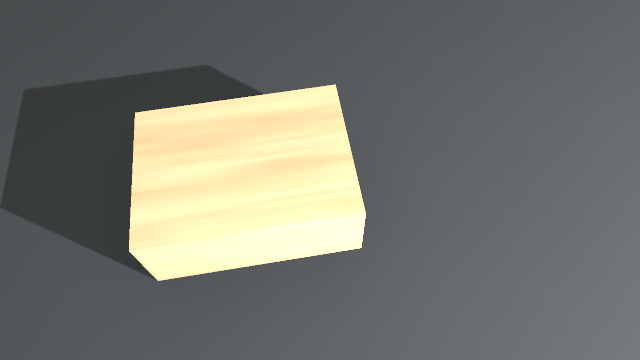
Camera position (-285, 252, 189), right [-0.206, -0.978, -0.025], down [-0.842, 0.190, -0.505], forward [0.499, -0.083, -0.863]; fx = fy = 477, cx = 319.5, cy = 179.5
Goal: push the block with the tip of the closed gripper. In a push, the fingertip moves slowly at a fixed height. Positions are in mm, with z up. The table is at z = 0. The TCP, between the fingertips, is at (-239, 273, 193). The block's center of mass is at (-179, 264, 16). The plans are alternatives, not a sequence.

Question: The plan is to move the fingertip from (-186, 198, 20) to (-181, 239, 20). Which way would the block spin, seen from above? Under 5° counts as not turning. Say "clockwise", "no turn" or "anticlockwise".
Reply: no turn

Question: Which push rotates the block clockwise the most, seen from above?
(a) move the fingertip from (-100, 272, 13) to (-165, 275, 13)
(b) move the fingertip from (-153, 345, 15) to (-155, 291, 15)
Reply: (b)
